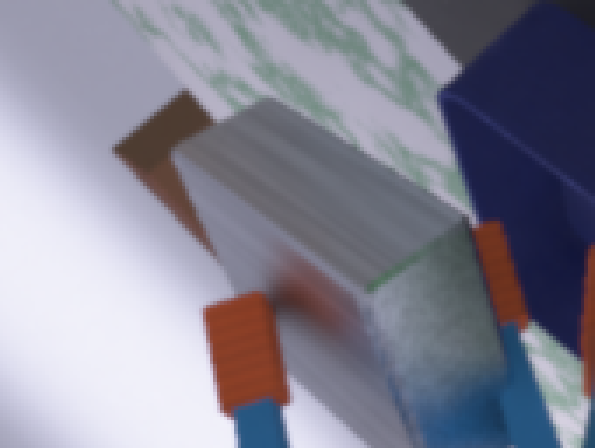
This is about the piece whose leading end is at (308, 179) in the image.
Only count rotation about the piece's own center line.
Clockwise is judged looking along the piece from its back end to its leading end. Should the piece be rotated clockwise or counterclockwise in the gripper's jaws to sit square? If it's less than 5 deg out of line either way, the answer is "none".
counterclockwise
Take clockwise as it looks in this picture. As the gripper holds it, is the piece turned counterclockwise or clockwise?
counterclockwise
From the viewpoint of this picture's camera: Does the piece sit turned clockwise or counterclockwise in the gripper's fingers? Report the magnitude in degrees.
counterclockwise, 28.4 deg
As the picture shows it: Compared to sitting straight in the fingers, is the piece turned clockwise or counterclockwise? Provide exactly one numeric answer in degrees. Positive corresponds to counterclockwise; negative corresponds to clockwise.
28.4
